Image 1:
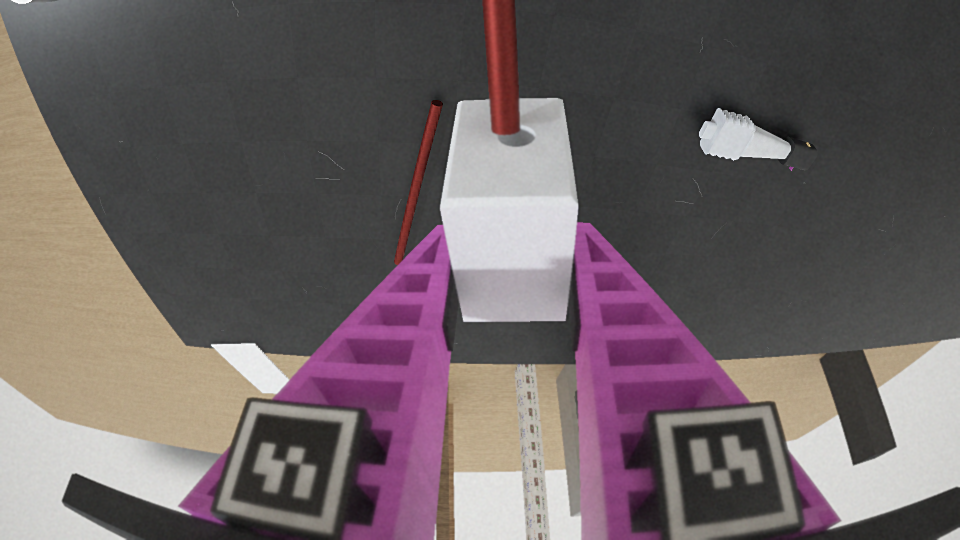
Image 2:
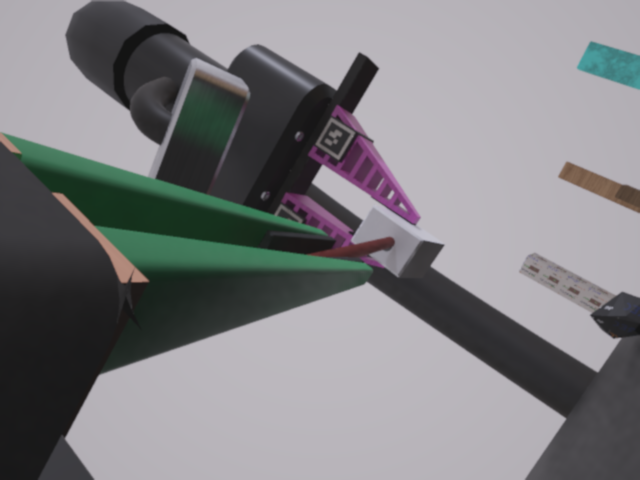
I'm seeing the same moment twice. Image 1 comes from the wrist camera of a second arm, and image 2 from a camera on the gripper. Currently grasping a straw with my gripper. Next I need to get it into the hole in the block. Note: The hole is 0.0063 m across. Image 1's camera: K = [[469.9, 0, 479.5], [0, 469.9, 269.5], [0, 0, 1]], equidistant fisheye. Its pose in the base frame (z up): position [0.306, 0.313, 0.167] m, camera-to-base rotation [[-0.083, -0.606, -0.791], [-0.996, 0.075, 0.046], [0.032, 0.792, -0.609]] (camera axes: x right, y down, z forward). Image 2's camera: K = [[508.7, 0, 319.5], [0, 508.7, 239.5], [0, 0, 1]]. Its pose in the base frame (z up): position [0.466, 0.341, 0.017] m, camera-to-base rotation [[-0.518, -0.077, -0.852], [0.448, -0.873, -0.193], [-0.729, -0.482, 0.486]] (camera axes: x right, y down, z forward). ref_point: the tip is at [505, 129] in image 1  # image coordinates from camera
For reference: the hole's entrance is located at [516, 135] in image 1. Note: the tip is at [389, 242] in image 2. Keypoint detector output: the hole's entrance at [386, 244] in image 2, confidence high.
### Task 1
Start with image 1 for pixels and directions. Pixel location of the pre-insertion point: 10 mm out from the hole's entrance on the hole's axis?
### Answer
[514, 83]
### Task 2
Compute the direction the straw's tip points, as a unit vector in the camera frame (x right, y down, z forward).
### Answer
[0.07, 0.77, 0.63]
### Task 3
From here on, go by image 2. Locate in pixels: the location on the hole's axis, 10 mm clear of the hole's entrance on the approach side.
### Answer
[377, 242]
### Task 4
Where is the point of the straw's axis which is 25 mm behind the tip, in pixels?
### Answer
[376, 245]
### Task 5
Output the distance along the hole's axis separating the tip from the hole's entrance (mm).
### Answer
0.6
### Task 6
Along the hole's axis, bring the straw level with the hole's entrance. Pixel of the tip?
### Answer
[390, 242]
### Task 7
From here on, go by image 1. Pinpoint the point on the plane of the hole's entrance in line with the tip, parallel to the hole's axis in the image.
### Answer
[505, 132]
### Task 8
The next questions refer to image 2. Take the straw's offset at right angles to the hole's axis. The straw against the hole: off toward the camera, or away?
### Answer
toward the camera
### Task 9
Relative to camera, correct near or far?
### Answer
Far
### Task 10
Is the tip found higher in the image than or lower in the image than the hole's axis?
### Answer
Higher
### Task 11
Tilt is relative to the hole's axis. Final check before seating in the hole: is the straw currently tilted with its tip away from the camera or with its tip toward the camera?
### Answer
It is tilted with its tip 11° away from the camera.
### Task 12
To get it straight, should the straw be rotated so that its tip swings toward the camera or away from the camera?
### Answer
Toward the camera
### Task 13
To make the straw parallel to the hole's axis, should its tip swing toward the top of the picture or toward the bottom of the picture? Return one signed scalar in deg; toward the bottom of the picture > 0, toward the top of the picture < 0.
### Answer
5
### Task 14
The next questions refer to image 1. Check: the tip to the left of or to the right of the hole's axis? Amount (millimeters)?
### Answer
1.7 mm left
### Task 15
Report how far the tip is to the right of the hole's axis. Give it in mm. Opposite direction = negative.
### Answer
-1.7
